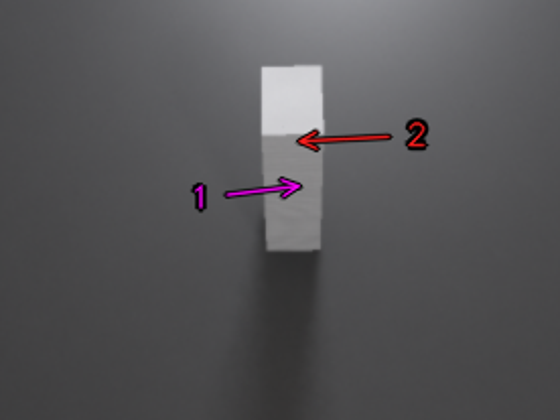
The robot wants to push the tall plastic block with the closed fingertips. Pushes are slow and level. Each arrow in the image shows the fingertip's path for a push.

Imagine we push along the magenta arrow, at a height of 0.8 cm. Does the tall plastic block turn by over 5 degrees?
Yes
